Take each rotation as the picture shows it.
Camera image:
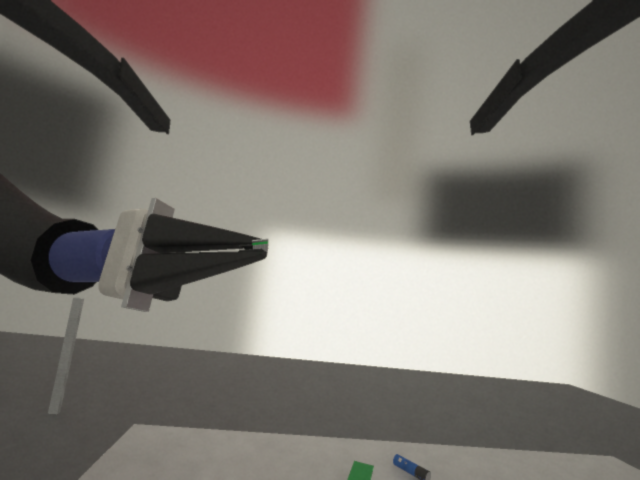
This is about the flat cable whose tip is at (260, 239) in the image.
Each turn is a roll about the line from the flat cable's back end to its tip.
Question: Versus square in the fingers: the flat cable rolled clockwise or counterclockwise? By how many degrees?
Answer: 15 degrees counterclockwise

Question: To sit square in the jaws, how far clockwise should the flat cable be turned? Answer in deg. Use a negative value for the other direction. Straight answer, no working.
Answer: 15
